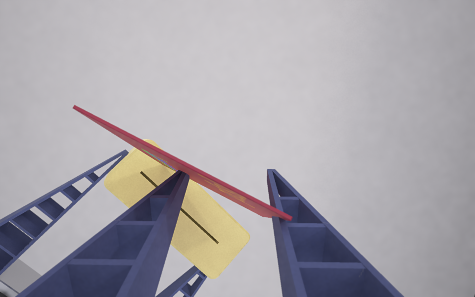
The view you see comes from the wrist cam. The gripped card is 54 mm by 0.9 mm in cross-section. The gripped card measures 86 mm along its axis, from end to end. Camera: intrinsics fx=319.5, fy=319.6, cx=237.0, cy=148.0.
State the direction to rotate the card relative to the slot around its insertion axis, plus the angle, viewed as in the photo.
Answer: clockwise, 16°

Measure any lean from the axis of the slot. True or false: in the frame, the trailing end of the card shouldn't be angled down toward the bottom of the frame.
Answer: False

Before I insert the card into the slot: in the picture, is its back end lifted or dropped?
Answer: Lifted

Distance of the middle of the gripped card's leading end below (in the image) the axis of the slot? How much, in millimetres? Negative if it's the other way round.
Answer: -10.8

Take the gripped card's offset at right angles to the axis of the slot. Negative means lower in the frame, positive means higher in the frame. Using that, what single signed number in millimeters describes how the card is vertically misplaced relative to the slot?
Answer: +10.8 mm

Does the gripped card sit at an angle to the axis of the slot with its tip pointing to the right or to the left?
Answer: Right

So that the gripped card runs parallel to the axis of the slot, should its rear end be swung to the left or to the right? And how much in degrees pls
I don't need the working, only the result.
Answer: 19 degrees right

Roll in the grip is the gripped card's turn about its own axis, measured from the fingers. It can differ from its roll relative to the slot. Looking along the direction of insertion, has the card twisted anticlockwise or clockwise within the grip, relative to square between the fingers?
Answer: clockwise

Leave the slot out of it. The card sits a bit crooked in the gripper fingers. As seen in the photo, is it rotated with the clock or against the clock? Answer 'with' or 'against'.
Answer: with
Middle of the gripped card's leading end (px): (212, 189)
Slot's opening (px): (181, 209)
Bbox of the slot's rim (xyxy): [141, 172, 217, 243]
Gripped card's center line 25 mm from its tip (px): (206, 185)
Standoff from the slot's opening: 10.7 mm
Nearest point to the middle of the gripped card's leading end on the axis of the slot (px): (184, 214)
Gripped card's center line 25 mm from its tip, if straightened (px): (227, 199)
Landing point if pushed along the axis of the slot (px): (207, 186)
